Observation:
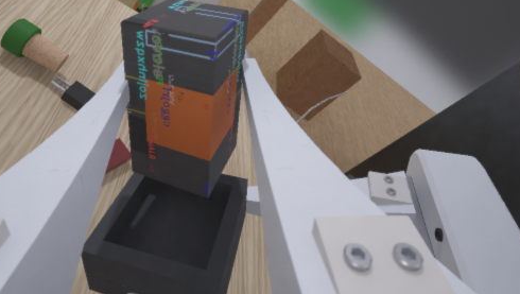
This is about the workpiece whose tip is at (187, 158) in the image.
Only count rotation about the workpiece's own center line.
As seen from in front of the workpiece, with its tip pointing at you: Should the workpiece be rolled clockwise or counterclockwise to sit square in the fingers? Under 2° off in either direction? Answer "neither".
clockwise
